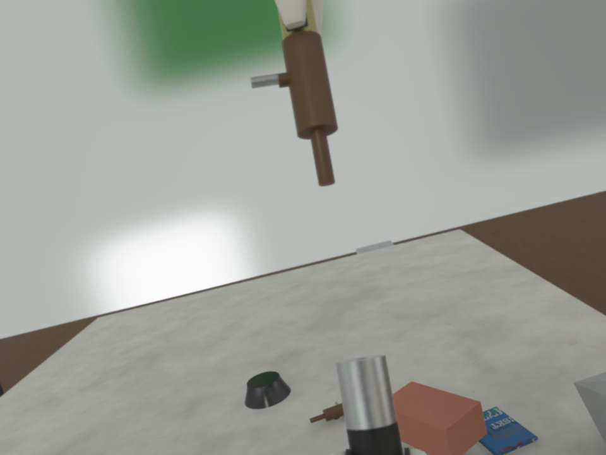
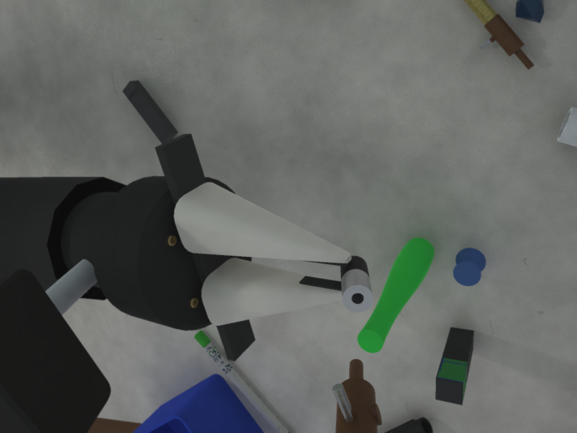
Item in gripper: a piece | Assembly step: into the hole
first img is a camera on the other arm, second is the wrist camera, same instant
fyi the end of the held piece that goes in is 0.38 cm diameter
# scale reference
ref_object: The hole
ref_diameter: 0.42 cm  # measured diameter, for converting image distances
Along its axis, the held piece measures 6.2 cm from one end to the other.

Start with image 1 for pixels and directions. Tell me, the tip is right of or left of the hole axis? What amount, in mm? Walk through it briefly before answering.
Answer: Tip at (327,184), hole at (360,358)
Gap along the axis ≈ 39.2 mm
Pushed straight in, it lands at (357,360)
Its miss has a component of 3.4 px left
Scale that way ≈ 4.67 px/mm
Offset = 3.4 / 4.67 = 0.7 mm
So: 0.7 mm left

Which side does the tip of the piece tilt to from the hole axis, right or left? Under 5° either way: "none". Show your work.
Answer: Tip at (327,184)
30 mm back along its center line: (304,61)
If it were straight, that would be at (306,64)
The difference has a component of 1.0 px left
At about 4.22 px/mm, that's 1.0 / 4.22 = 0.2 mm
Its tail end leans asin(0.2 / 30) = 0° that way
So: none

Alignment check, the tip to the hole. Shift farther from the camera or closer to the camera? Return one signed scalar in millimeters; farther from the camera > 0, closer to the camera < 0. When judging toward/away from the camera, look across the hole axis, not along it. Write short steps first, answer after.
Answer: Image 1: tip at (327,184), hole at (360,358)
Image 2: tip at (356,364), hole at (357,298)
Let g be the gap along the axis, d the offset away from image 1's camera, and s the offset to the right in image 1
s ≈ -0.7 mm
In image 1 it looks 38.9 mm out along the axis: 1.0 g + 0.06 d = 38.9
In image 2 it looks -2.7 mm across the axis (right is positive): 1.0 d + 0.09 s = -2.7
Solving: g = 39.1 mm, d = -2.6 mm
So: 2.6

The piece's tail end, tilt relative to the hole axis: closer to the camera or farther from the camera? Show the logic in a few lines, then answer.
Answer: If it were straight, the piece would be seen about 106° from end-on
It's seen about 103° from end-on
Its tail end leans 106 - 103 = 3° closer to the camera, so its tip points farther from the camera
So: closer
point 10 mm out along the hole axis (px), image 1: (352,312)
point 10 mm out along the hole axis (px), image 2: (359,312)
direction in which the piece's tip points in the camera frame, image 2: [0.13, -0.32, 0.94]
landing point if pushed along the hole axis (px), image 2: (350,298)
